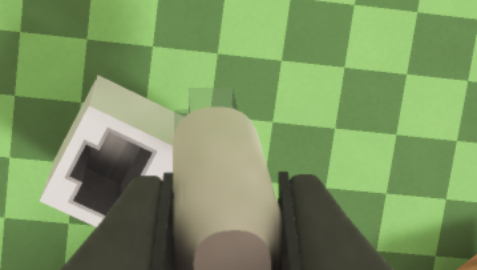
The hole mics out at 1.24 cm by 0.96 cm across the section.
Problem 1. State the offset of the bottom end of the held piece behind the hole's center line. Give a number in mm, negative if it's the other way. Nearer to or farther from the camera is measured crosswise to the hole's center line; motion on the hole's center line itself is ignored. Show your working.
Tip at (210, 124), hole at (112, 176)
Gap along the axis ≈ 0.1 mm
Pushed straight in, it lands at (210, 123)
Its miss has a component of 54.3 px toward the viewer
Scale that way ≈ 6.26 px/mm
Offset = 54.3 / 6.26 = 8.7 mm
Answer: -8.7
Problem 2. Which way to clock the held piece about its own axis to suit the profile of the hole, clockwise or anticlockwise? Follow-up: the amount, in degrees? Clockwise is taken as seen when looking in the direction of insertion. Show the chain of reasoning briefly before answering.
Across its tip, its midline runs from (181, 124) to (239, 123)
Matched to the hole, that would run from (184, 111) to (236, 136)
So it's rolled about 28° anticlockwise
Answer: 28° clockwise
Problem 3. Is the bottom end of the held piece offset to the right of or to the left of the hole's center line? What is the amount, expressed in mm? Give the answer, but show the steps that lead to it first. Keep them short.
Tip at (210, 124), hole at (112, 176)
Gap along the axis ≈ 0.1 mm
Pushed straight in, it lands at (210, 123)
Its miss has a component of 96.6 px to the right
Scale that way ≈ 6.59 px/mm
Offset = 96.6 / 6.59 = 14.7 mm
Answer: 14.7 mm right
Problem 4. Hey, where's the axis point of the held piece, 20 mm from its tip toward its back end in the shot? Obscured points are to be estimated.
(217, 171)
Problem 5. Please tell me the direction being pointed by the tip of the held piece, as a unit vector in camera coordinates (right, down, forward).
[-0.08, -0.21, 0.98]
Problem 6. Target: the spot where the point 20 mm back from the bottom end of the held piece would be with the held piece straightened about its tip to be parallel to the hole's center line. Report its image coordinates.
(217, 171)
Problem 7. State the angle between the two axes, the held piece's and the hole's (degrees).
0
